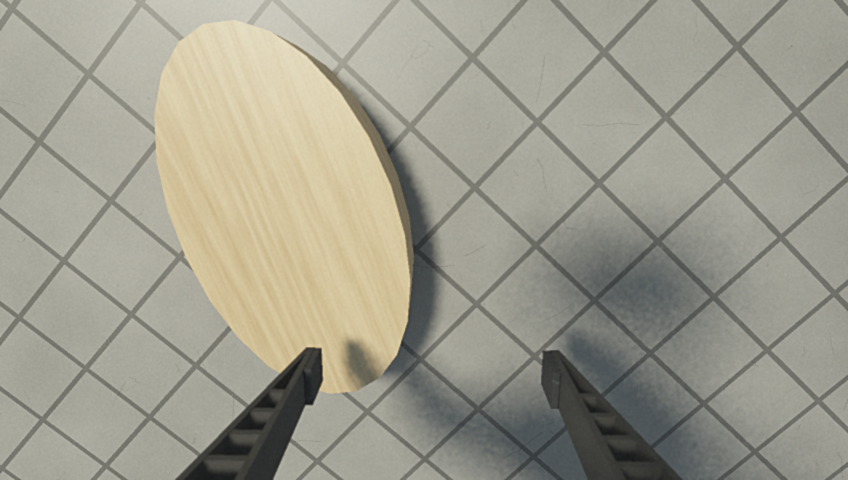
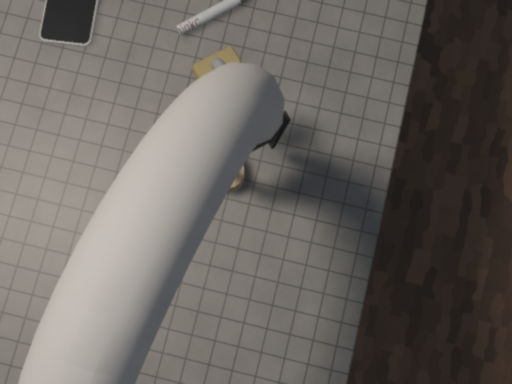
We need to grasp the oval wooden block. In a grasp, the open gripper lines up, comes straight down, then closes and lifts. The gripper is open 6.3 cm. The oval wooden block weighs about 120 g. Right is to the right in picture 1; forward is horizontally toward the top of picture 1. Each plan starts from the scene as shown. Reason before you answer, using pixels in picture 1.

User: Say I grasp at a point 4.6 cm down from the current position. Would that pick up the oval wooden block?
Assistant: Open fingertips: (348, 307) and (516, 309)
Their height above the table: 0.6 cm
Way in: a finger hits the oval wooden block at (330, 319).
Answer: No.

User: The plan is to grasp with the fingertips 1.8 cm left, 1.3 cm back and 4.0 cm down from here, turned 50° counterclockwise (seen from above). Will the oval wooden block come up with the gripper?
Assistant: Open fingertips: (332, 404) and (439, 284)
Their height above the table: 1.3 cm
Way in: clear.
The fingers overlap it by 1.8 cm from their tips.
They only catch its edge, so the first finger pushes it aside.
Answer: No.

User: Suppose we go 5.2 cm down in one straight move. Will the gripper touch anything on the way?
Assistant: Path of the gripper's tip: (431, 365) to (432, 302)
Height above the table: 5.2 cm to 0.0 cm
After 2.2 cm, a finger hits the oval wooden block at (330, 319).
Answer: Yes.
